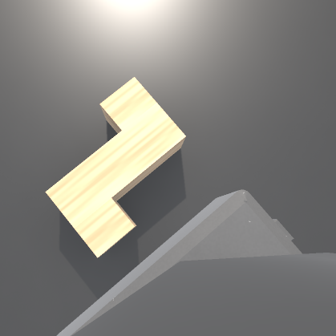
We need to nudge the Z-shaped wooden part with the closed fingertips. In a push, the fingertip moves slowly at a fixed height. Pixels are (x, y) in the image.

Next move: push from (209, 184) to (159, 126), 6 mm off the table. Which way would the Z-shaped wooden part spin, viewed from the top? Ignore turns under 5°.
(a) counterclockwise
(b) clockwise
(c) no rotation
a
